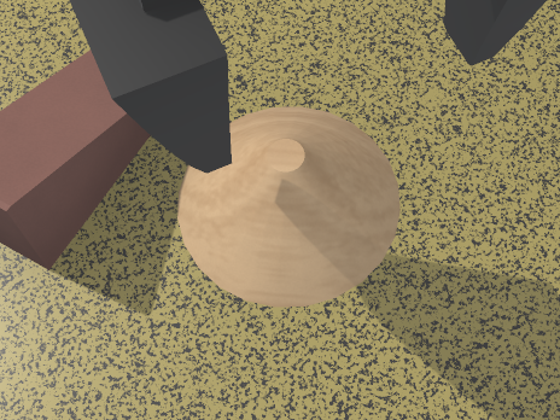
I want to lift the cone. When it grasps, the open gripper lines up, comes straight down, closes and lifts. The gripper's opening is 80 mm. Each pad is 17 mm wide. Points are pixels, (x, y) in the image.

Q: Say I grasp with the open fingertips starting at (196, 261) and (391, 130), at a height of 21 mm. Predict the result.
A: It slips out of the fingers as they lift.
